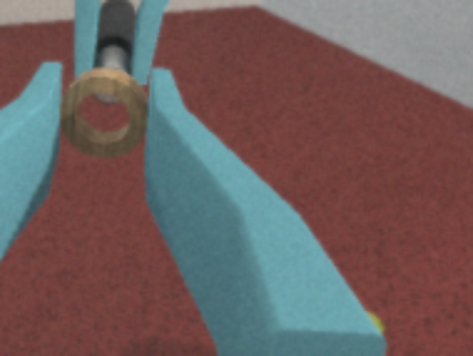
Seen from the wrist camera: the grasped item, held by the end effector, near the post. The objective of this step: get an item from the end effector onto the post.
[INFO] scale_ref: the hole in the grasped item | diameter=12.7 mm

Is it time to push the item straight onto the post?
Not yet. Swing the item's tail end 7° to the right and 8° toward the viewer, pivoting on its leading end. Move the item 0.6 mm toward the viewer. Then push it straight on.
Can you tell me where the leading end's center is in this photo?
(106, 107)
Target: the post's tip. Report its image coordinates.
(109, 87)
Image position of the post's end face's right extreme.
(125, 89)
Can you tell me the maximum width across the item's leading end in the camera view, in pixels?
86 px
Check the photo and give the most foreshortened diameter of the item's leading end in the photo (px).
77 px
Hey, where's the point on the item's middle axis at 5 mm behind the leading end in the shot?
(103, 116)
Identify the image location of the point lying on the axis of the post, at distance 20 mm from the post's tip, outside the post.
(107, 109)
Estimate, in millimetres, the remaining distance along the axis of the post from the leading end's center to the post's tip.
Can't tell exactly when looking along the axis: about 7 to 25 mm. A look from the side would help.
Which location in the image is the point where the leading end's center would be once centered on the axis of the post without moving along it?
(108, 105)
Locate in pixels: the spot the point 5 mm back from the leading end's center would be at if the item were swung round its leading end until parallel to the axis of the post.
(105, 114)
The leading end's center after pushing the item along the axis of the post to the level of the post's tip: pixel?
(108, 89)
